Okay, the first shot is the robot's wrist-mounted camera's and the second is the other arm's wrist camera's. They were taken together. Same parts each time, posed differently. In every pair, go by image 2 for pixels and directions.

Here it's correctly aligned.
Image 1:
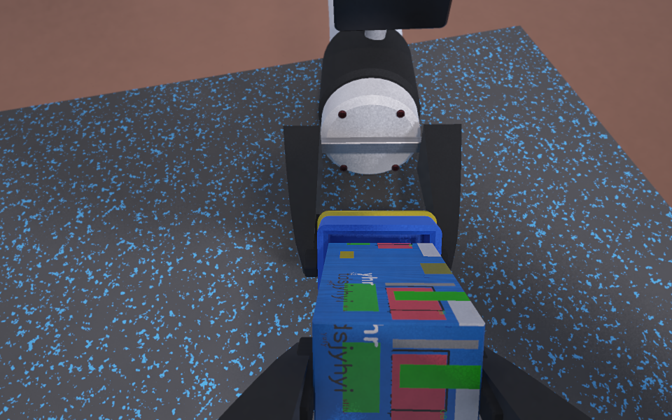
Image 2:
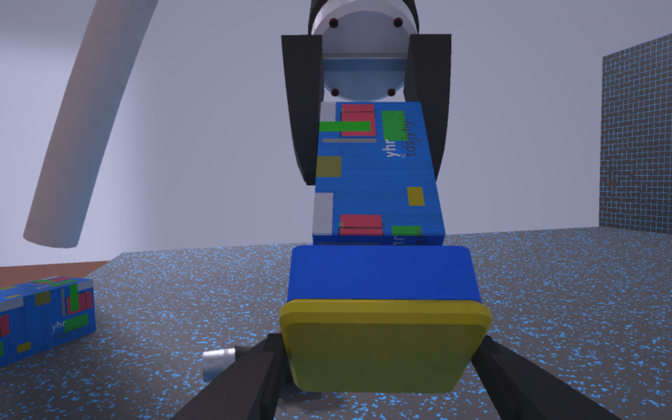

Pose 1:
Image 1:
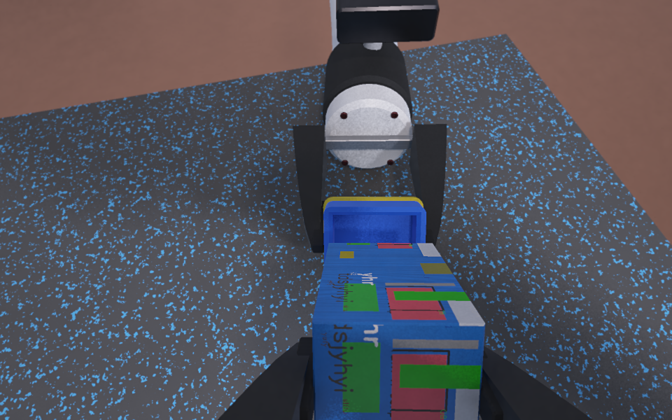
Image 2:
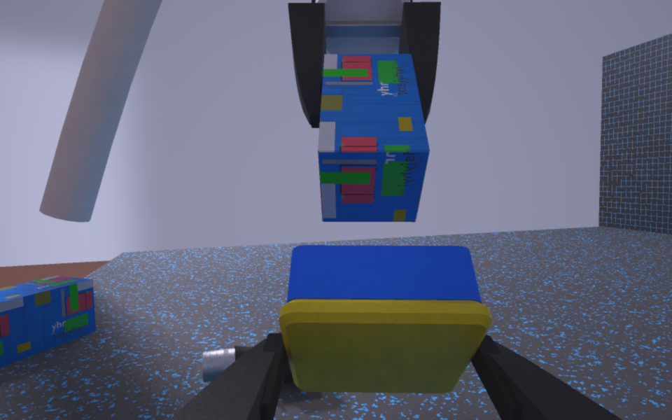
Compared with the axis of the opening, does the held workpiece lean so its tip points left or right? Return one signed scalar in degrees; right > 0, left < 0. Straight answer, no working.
0
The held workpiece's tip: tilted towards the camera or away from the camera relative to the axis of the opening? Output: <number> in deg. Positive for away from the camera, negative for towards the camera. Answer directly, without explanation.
0
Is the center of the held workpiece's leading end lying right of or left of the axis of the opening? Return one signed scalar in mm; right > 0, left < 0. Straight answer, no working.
0.0
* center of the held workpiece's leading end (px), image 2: [371, 190]
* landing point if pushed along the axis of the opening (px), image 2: [376, 292]
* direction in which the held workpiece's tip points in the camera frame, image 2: [-0.02, 0.75, -0.66]

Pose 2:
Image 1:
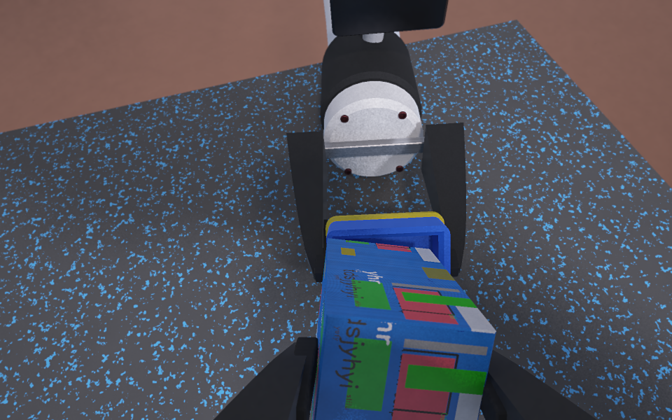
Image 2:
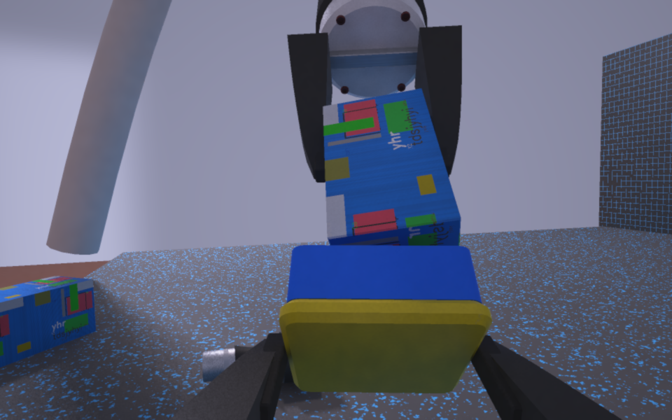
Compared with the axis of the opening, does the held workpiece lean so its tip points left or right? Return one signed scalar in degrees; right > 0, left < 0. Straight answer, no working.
3
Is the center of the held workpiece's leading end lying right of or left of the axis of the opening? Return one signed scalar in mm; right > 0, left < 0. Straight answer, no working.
8.1
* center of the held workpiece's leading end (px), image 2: [398, 265]
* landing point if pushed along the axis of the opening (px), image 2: [400, 289]
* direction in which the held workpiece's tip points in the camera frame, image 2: [0.04, 0.75, -0.66]

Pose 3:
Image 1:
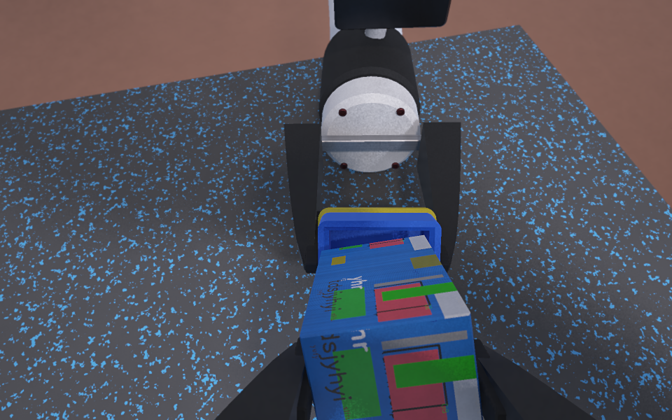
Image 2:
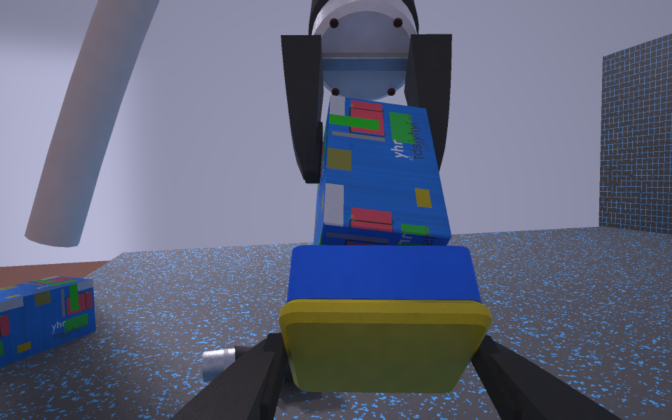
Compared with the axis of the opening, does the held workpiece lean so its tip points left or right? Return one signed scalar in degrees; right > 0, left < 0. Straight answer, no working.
0
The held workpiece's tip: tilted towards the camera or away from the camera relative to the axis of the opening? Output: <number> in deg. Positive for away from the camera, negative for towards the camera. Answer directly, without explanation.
0
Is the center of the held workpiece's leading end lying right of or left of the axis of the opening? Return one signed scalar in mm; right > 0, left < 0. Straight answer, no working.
-0.1
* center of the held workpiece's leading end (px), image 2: [374, 267]
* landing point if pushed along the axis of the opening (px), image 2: [376, 293]
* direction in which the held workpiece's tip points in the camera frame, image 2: [-0.02, 0.75, -0.67]
